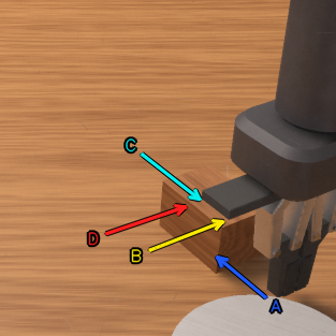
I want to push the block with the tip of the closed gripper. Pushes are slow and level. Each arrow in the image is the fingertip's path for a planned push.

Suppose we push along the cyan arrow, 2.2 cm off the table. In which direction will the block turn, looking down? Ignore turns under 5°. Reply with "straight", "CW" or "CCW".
straight

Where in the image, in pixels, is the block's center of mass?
(212, 217)

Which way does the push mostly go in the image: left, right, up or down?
right

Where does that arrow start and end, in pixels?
From (142, 154) to (199, 199)
